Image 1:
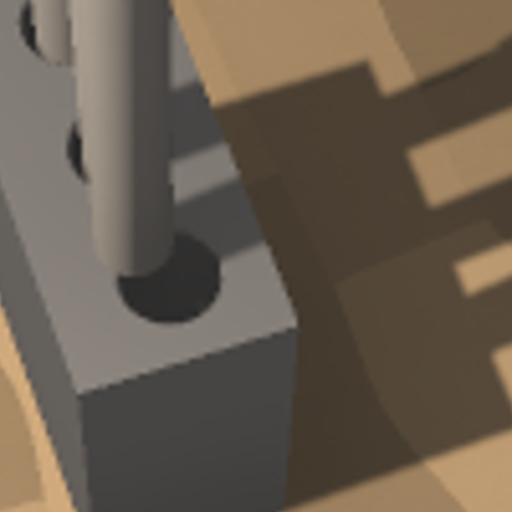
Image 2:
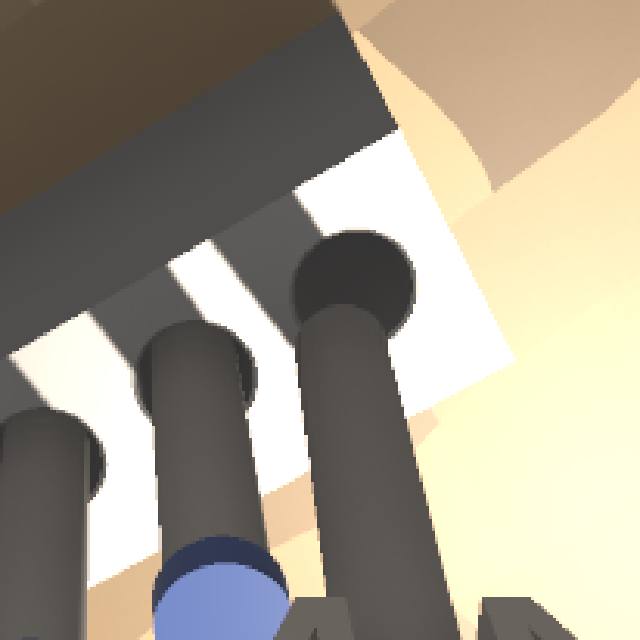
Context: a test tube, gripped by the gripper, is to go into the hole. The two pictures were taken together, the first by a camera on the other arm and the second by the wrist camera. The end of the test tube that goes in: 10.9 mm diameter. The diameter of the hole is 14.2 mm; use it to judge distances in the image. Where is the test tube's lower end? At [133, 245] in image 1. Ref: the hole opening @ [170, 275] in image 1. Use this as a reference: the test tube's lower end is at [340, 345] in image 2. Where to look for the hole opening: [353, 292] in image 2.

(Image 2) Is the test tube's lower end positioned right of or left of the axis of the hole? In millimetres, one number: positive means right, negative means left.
-3.4
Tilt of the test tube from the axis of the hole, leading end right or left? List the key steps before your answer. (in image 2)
Leading end at [340, 345]
50 mm back along its center line: [378, 546]
If it were straight, that would be at [400, 545]
The difference has a component of 21.2 px left
At about 10.69 px/mm, that's 21.2 / 10.69 = 2.0 mm
Its rear end leans asin(2.0 / 50) = 2° that way, so its leading end points right
So: right
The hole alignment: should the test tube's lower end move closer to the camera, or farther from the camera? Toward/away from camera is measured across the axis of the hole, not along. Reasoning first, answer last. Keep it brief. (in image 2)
Image 2: leading end at [340, 345], hole at [353, 292]
Image 1: leading end at [133, 245], hole at [170, 275]
Let g be the gap along the axis, d the offset away from image 2's camera, and s the offset to the right in image 2
s ≈ -3.4 mm
In image 2 it looks 5.3 mm out along the axis: 0.36 g + 0.93 d + 0.02 s = 5.3
In image 1 it looks 4.0 mm out along the axis: 0.51 g - 0.11 d - 0.85 s = 4.0
Solving: g = 3.2 mm, d = 4.5 mm
So: closer
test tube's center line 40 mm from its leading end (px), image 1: [125, 50]
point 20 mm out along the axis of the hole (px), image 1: [168, 192]
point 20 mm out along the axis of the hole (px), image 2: [375, 357]
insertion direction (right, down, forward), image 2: [-0.04, -0.56, 0.82]
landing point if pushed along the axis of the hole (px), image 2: [337, 336]
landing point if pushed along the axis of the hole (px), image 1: [134, 258]
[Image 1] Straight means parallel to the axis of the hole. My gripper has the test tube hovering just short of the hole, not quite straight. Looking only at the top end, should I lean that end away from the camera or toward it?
Toward the camera.
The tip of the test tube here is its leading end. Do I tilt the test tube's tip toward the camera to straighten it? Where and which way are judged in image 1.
No.
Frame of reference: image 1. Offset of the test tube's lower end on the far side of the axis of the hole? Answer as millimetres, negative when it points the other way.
+2.8
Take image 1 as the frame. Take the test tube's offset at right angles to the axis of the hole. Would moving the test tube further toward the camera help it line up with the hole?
Yes
